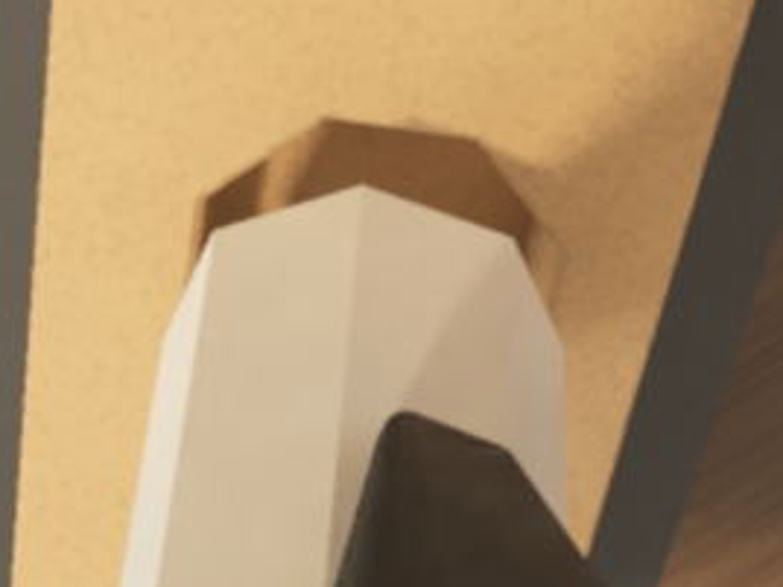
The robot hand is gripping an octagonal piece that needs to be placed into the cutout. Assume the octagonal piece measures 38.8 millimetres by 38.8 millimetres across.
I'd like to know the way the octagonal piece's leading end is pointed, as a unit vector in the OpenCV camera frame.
[0.11, -0.77, 0.62]
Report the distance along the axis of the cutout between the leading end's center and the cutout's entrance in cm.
1.39 cm
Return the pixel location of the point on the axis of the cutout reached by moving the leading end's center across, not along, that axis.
(365, 359)
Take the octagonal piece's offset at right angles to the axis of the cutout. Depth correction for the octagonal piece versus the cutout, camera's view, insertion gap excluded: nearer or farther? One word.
farther
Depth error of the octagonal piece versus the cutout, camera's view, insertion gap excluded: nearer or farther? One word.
nearer
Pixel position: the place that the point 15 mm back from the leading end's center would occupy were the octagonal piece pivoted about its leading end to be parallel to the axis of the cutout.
(357, 415)
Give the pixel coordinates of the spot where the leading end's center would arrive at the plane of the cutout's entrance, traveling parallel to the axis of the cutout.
(366, 272)
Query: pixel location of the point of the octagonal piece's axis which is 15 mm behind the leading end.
(353, 440)
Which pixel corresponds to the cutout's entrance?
(369, 294)
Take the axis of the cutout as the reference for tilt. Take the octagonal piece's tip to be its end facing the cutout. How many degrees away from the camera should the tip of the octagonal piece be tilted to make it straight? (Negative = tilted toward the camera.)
12.1°
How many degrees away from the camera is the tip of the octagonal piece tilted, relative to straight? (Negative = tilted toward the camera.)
-12.1°
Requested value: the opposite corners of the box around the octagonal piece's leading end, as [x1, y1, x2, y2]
[183, 194, 545, 462]
